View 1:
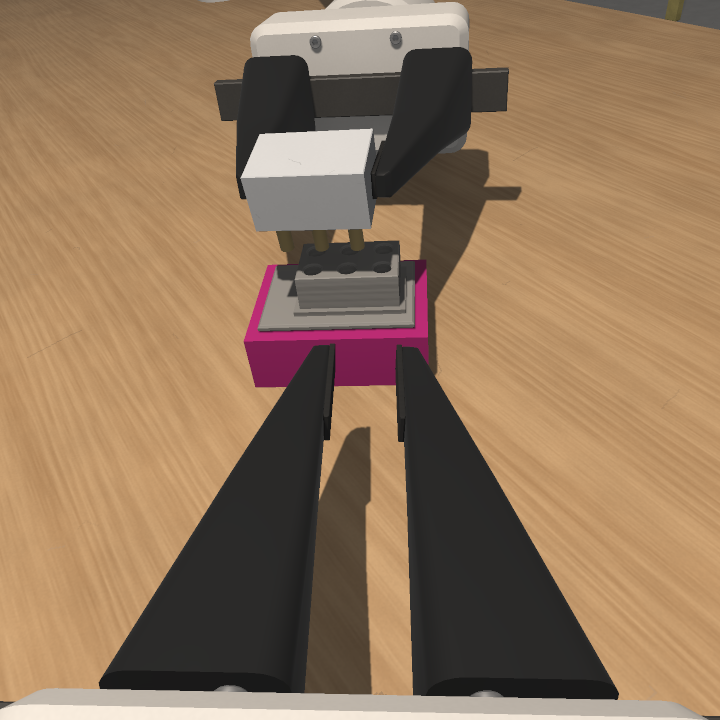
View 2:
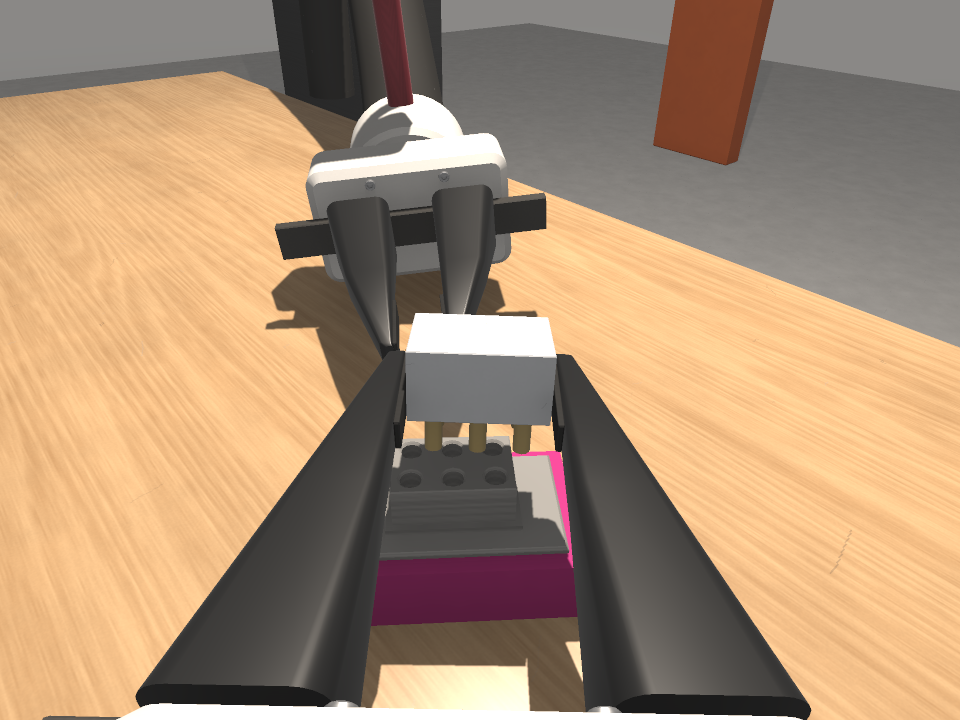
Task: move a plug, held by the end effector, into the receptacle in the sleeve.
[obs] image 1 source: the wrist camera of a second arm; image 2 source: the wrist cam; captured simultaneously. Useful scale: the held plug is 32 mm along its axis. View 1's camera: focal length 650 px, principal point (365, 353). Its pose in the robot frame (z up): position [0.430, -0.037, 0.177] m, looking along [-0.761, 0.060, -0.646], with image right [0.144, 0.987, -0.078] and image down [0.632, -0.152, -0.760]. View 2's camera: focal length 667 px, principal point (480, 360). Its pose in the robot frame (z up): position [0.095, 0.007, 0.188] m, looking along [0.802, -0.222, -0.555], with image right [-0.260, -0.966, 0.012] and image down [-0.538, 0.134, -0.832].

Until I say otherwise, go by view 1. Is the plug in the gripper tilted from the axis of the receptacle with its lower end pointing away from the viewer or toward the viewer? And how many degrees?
7° away
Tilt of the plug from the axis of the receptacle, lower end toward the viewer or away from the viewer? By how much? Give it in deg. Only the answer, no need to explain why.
7° away
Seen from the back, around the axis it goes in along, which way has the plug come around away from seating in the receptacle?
Clockwise
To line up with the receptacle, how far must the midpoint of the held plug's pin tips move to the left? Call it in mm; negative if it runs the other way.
-7.1
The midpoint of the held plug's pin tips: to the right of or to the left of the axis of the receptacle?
left
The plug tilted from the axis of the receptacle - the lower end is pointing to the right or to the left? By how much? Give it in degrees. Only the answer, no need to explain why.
3° right
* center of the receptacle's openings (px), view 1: (348, 258)
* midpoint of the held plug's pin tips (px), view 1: (325, 235)
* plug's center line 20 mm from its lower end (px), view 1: (315, 185)
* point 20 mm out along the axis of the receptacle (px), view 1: (342, 206)
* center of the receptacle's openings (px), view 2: (452, 462)
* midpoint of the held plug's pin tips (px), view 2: (477, 435)
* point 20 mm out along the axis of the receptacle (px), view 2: (451, 407)
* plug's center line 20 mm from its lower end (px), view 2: (480, 372)
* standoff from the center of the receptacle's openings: 9.5 mm
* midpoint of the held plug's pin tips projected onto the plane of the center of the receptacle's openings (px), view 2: (477, 461)
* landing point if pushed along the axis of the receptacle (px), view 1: (328, 259)
